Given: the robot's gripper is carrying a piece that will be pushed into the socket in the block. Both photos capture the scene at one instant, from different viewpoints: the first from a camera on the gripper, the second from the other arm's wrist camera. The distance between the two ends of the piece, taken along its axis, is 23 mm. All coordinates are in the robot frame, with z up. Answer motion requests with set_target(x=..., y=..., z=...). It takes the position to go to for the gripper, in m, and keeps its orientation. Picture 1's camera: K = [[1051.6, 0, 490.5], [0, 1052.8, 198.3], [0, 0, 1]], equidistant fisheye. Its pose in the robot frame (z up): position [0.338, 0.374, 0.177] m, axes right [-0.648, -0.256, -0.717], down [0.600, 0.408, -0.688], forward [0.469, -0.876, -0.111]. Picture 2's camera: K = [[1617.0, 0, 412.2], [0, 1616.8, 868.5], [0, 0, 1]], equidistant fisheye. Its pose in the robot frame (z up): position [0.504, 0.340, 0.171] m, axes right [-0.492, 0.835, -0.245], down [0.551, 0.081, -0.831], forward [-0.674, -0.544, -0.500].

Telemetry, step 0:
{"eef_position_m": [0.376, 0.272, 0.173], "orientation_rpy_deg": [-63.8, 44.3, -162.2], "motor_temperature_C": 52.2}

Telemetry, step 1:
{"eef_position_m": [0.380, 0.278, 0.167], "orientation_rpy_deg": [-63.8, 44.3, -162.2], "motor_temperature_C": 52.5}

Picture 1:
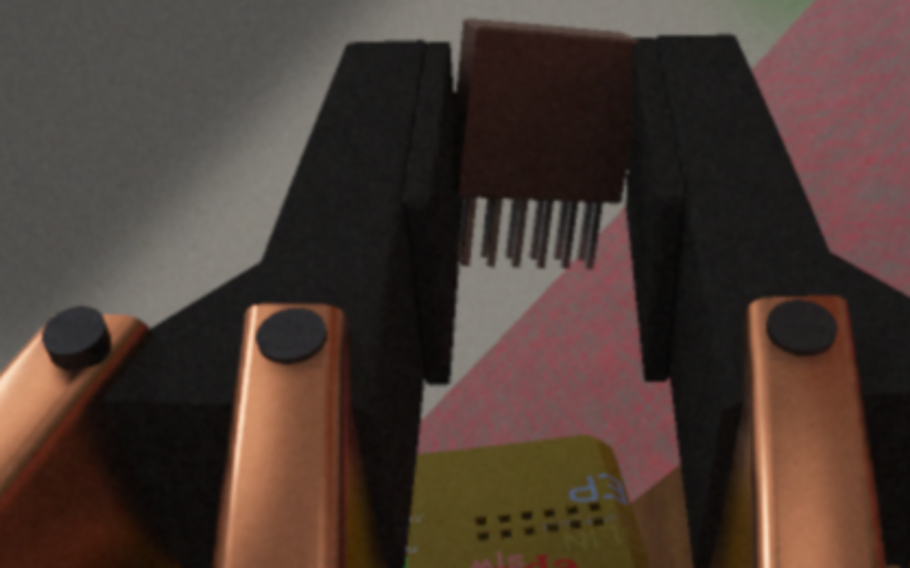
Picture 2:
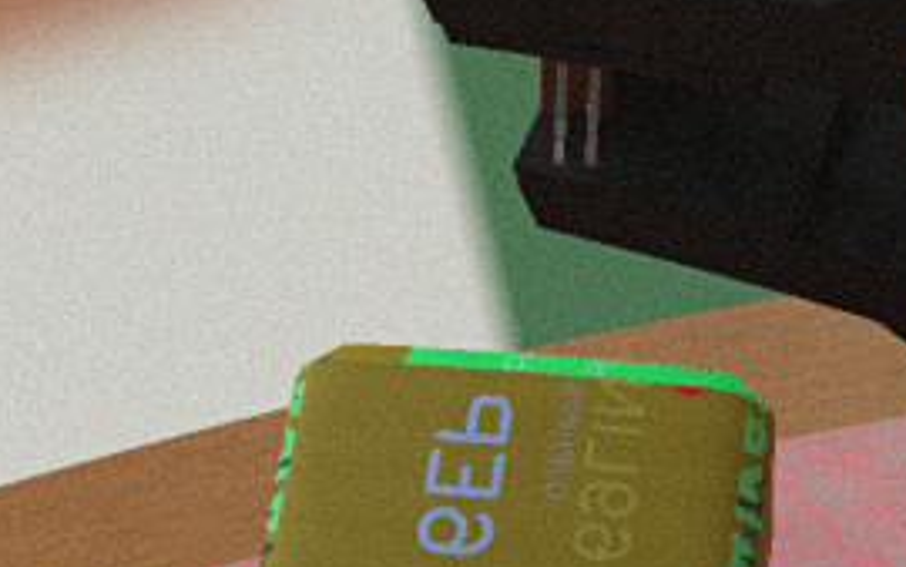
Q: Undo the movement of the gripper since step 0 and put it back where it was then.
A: set_target(x=0.376, y=0.272, z=0.173)
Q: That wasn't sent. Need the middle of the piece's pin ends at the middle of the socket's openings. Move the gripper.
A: set_target(x=0.400, y=0.283, z=0.145)
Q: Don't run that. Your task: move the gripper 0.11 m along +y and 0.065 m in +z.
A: set_target(x=0.380, y=0.388, z=0.232)
